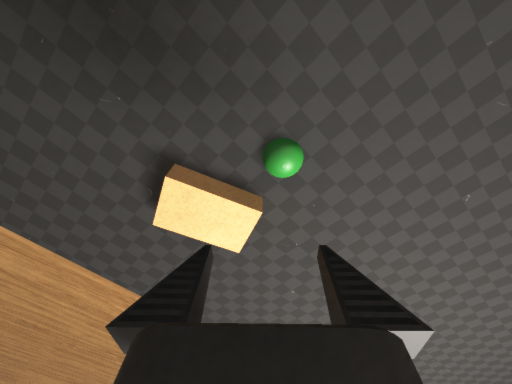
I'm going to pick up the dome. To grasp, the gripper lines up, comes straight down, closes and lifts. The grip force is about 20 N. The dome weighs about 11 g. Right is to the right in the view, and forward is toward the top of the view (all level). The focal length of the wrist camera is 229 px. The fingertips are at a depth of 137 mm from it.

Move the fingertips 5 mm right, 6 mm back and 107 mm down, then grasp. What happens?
It slips out as the fingers close.
